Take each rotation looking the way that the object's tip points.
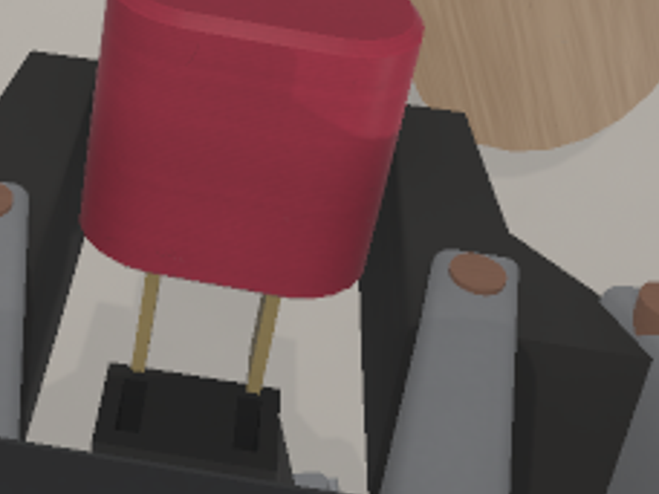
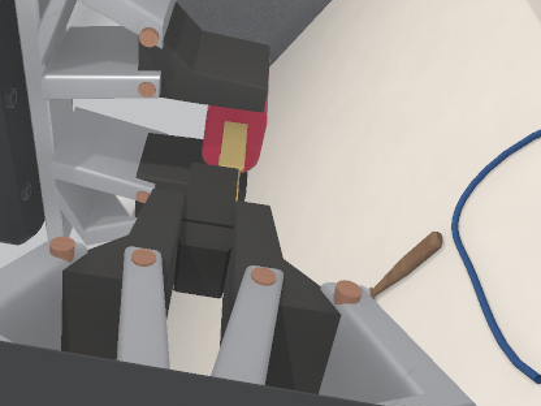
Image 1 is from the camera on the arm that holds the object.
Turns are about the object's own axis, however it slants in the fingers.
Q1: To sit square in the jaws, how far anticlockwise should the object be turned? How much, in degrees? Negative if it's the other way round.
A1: 0
